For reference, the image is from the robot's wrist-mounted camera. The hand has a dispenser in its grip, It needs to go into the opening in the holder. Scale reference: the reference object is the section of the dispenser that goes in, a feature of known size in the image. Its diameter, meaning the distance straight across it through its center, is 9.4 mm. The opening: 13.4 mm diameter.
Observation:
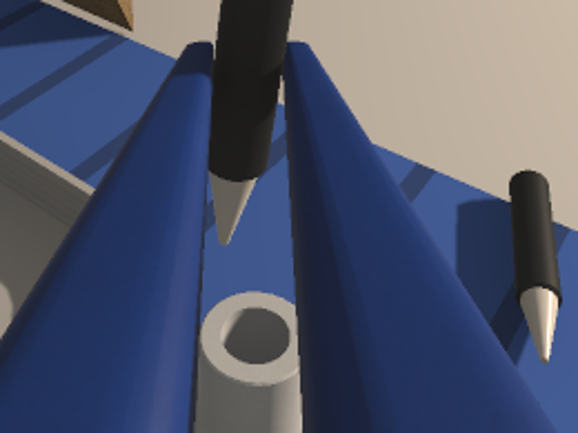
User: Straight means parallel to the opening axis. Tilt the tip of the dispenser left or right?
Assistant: Right
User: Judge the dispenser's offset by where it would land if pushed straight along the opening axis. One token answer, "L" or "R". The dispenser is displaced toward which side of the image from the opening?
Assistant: L
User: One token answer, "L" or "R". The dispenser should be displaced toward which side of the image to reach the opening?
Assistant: R
